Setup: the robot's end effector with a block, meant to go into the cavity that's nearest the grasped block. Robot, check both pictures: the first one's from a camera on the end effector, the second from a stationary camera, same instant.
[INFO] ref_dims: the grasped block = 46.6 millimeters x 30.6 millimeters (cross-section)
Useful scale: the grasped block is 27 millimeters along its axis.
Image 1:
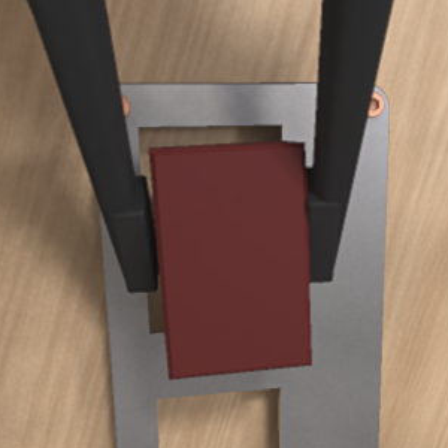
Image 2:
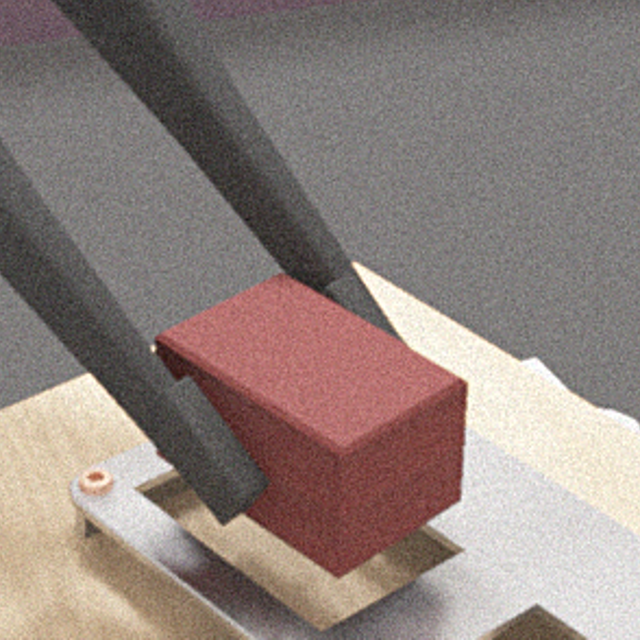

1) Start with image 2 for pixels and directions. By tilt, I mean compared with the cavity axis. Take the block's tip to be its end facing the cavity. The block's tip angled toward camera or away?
away
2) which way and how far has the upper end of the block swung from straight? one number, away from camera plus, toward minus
-2°
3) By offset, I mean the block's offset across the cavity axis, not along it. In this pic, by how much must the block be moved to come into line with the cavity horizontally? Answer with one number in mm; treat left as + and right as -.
+1.3 mm
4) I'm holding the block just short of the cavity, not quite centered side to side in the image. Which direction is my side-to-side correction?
Leftward.
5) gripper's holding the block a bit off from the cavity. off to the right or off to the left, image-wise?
to the right
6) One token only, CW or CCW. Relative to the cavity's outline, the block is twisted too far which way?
CCW
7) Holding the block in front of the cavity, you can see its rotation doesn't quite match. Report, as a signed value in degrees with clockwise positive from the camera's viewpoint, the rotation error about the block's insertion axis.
-2 degrees
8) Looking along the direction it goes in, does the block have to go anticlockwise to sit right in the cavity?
No
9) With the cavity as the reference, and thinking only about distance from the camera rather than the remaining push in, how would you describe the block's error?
Closer to the camera than the target
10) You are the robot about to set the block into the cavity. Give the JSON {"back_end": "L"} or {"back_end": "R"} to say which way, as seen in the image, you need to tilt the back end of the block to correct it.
{"back_end": "R"}
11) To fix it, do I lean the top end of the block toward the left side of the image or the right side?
Right side
